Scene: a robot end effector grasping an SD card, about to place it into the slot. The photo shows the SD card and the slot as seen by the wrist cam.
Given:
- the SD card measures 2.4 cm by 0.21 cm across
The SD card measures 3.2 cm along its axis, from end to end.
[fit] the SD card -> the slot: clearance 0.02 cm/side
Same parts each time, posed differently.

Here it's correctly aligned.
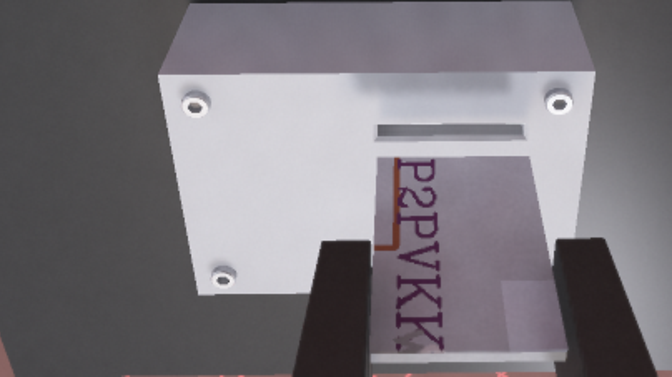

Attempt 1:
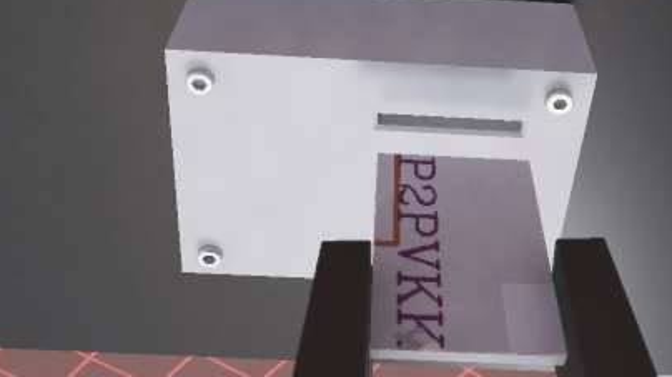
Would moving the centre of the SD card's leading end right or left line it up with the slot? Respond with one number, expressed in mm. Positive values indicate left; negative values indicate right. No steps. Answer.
0.0
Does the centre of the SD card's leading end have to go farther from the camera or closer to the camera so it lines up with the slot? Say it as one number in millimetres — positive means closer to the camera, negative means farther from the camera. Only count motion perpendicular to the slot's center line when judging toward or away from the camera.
0.0
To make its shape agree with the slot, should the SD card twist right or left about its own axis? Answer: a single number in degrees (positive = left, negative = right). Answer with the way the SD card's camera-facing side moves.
0.0
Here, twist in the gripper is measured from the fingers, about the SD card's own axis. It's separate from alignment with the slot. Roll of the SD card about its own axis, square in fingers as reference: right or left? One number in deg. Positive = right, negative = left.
4.5

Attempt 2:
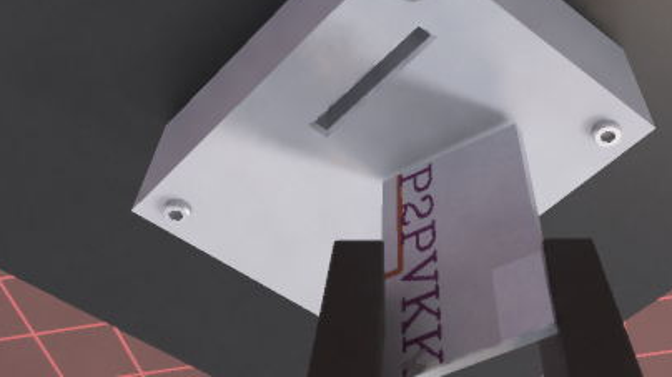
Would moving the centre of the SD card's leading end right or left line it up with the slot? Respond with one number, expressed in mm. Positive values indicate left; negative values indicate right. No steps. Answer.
12.2
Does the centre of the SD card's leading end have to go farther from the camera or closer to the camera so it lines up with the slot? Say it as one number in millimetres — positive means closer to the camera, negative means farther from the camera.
13.7
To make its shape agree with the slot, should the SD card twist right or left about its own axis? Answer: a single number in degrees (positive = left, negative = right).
17.3
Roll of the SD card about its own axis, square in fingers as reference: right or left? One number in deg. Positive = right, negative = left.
-30.8
